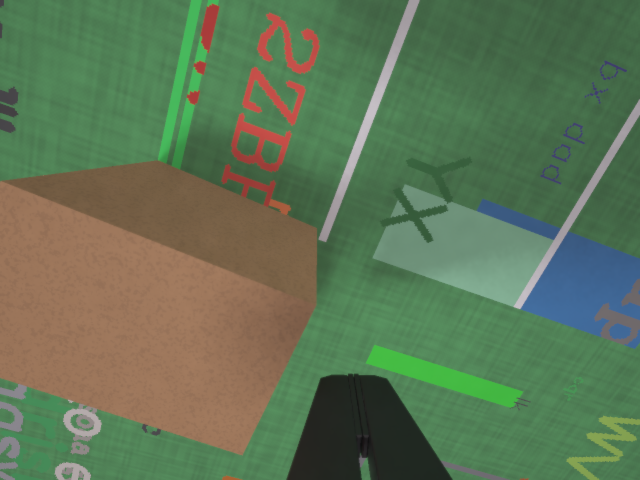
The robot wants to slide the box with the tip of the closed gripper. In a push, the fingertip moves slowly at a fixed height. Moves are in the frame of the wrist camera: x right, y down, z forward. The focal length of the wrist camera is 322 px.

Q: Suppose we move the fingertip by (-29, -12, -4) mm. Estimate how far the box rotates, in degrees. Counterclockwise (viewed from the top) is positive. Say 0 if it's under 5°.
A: 0

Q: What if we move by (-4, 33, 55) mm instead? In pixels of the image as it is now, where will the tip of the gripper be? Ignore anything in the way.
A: (330, 402)
